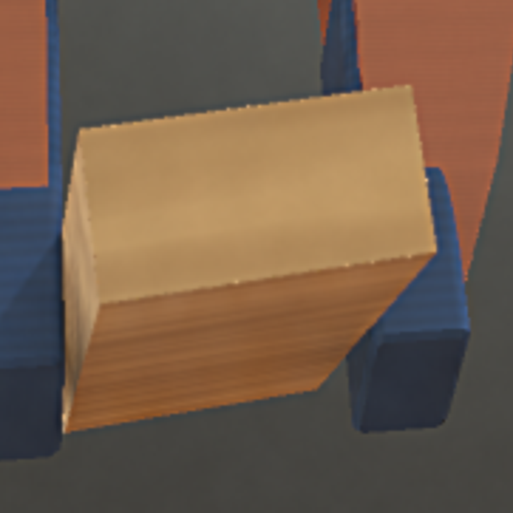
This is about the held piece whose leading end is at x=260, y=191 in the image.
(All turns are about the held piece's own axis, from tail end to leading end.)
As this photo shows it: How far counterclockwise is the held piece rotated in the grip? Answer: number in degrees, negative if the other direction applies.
6
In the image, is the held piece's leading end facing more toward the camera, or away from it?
Toward
